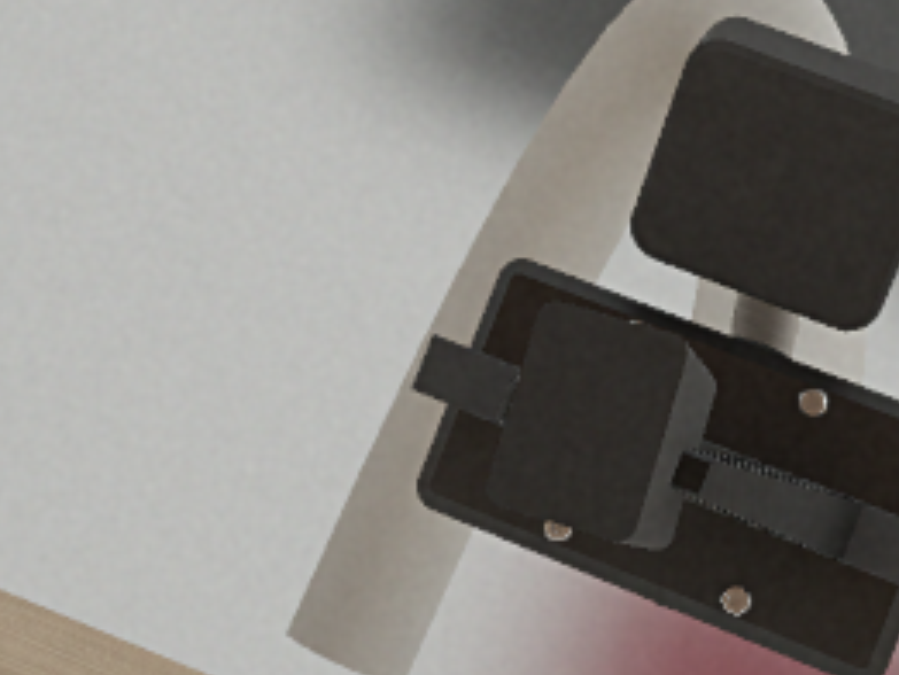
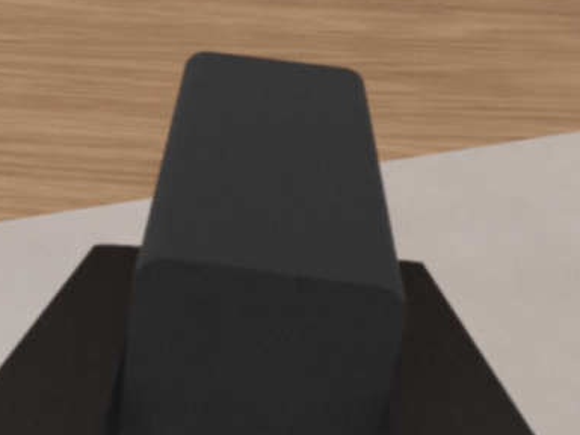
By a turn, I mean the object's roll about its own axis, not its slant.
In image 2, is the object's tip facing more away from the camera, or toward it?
Away
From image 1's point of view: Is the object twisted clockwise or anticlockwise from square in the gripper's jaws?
Anticlockwise
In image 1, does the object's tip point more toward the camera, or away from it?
Toward
